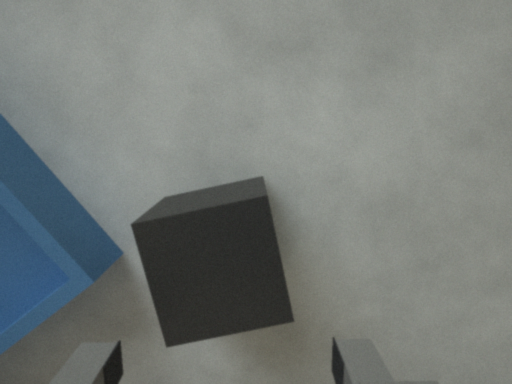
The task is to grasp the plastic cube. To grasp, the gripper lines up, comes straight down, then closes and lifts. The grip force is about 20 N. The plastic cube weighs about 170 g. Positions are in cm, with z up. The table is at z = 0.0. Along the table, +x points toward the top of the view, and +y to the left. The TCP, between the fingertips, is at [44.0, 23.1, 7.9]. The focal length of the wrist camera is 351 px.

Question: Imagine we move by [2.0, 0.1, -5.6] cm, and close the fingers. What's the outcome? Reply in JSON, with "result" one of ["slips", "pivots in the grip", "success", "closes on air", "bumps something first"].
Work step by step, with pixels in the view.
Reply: Open fingertips: [157, 253] and [307, 252]
Their height above the table: 2.3 cm
Way in: clear.
The fingers overlap it by 3.5 cm from their tips.
Width at the pads: 6.1 cm
Once gripped, the pads press on it about 10° from head-on.
Weight: about 170 g
Center of mass: [220, 250], 0.3 cm horizontally from the middle of where it's gripped
The pads can hold that.
Answer: {"result": "success"}
